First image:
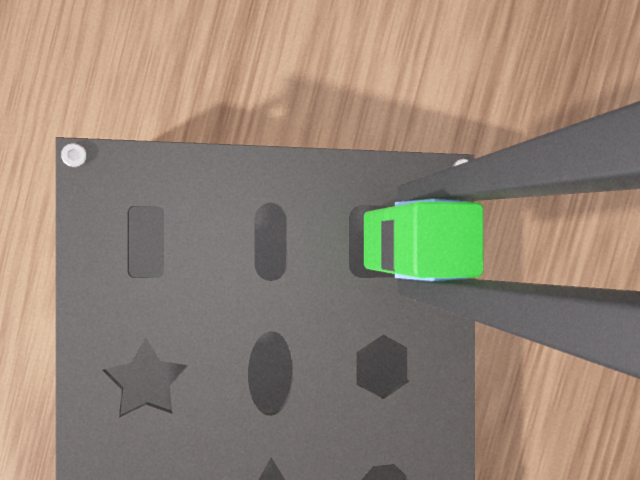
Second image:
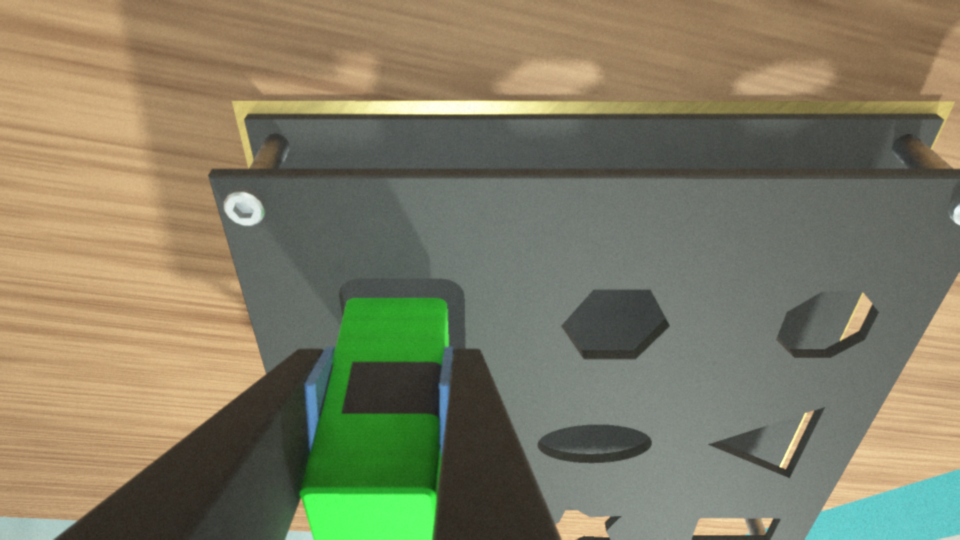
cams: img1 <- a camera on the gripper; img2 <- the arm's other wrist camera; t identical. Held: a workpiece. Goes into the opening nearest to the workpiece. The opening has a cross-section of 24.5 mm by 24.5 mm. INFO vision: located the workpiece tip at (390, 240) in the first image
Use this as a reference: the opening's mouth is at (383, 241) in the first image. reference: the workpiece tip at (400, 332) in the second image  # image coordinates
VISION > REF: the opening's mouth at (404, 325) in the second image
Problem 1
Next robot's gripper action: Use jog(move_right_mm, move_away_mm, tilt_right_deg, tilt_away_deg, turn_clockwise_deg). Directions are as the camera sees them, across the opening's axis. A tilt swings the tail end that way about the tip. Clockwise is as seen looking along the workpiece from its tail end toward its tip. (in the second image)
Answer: jog(0.7, 1.2, 0, 0, 0)
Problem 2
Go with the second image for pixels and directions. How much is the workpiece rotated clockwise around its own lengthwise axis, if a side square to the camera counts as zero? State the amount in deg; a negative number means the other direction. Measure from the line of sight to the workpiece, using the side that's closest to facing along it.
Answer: -10
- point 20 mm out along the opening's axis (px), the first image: (406, 241)
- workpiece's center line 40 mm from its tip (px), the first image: (447, 239)
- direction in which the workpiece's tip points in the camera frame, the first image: [-0.21, 0.00, 0.98]
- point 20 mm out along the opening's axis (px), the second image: (394, 402)
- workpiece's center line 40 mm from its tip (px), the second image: (374, 517)
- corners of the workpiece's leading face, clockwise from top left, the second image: (349, 298), (443, 298), (446, 364), (359, 364)
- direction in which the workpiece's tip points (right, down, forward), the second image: [0.00, -0.62, 0.78]
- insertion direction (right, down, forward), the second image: [0.00, -0.62, 0.78]
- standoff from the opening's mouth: 3.4 mm
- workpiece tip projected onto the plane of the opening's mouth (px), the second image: (401, 321)
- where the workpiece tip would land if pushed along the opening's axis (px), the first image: (387, 240)
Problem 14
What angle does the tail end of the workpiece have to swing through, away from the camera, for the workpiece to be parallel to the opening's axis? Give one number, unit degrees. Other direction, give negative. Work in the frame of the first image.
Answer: 0
